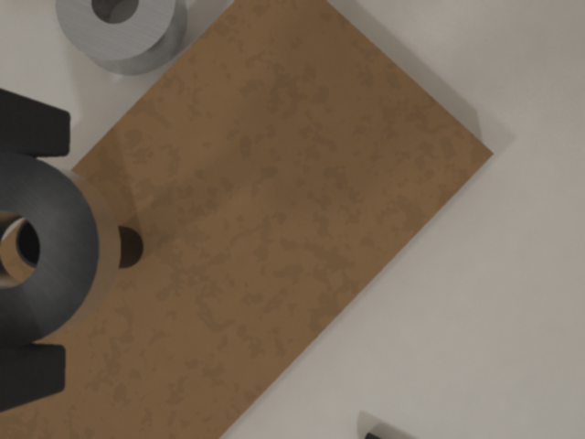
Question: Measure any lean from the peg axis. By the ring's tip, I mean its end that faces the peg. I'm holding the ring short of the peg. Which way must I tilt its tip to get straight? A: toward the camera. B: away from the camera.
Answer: A

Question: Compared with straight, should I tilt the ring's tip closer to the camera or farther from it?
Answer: Closer to the camera.

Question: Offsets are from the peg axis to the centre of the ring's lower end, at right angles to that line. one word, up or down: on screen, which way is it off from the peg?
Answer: down

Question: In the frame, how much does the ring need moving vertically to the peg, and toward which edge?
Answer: 2 mm, toward the top edge
